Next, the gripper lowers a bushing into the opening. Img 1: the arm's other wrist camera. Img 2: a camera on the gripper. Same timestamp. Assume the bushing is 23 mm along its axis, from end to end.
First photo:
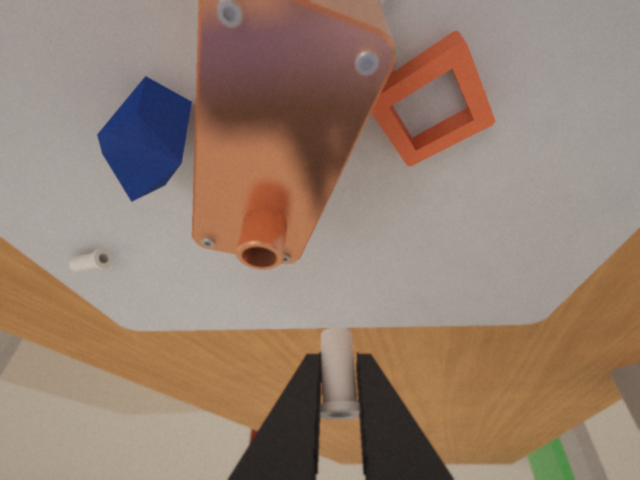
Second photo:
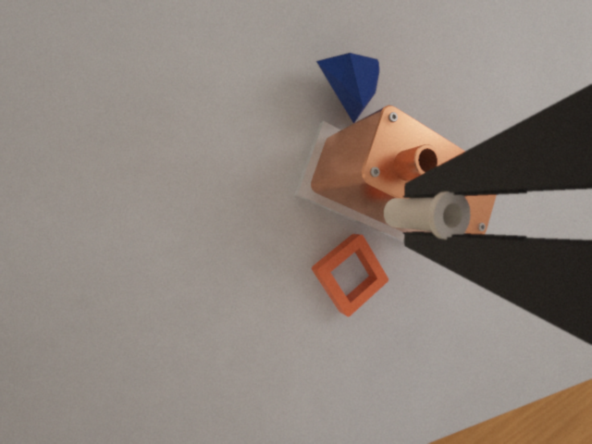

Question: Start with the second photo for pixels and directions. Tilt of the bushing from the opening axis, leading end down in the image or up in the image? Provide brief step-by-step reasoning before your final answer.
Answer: Leading end at [395, 212]
20 mm back along its center line: [444, 215]
If it were straight, that would be at [444, 212]
The difference has a component of 3.0 px down in the image
At about 3.65 px/mm, that's 3.0 / 3.65 = 0.8 mm
Its rear end leans asin(0.8 / 20) = 2° that way, so its leading end points up in the image
Answer: Up
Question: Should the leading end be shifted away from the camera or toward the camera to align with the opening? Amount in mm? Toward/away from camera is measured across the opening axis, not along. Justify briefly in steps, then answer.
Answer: The second photo: leading end at [395, 212], opening at [428, 160]
The first photo: leading end at [336, 334], opening at [259, 257]
Let g be the gap along the axis, d the offset away from the second photo's camera, and s the offset downward in the second photo
s ≈ 17.2 mm
In the second photo it looks -12.4 mm out along the axis: 0.71 g + 0.7 d - 0.06 s = -12.4
In the first photo it looks 20.0 mm out along the axis: 0.82 g - 0.52 d - 0.24 s = 20.0
Solving: g = 11.6 mm, d = -28.0 mm
Answer: 28.0 mm away
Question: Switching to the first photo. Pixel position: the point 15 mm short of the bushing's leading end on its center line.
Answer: [338, 384]
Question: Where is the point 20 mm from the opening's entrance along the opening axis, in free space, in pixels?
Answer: [248, 325]
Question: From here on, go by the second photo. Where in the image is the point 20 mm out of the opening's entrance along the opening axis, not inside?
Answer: [473, 150]
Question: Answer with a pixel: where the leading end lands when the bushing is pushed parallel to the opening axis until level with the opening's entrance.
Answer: [374, 213]
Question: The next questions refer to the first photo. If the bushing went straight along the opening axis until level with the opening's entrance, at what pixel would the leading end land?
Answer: [335, 300]
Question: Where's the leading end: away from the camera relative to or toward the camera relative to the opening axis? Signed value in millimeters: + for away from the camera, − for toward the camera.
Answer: 22.3
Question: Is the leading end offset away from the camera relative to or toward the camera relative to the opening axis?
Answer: Away
